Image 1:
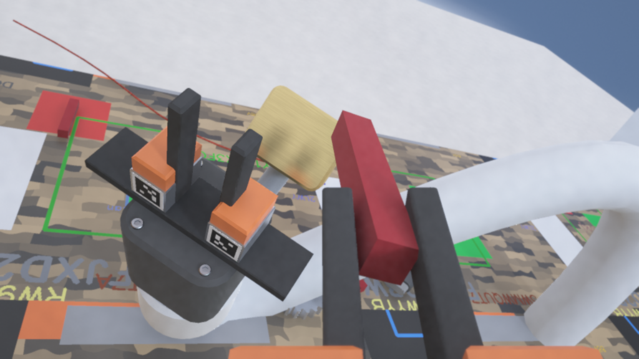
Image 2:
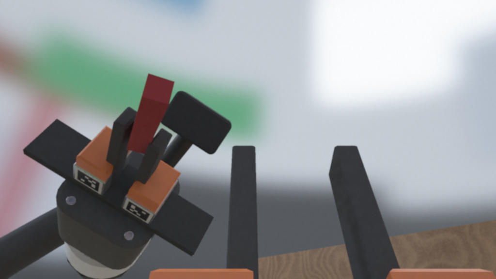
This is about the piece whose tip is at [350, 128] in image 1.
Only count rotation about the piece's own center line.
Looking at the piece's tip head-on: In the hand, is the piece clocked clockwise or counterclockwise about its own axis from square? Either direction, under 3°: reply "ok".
counterclockwise

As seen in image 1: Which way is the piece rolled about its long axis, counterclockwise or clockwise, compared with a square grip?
clockwise

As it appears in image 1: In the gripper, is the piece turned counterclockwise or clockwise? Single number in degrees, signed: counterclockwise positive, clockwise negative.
-21
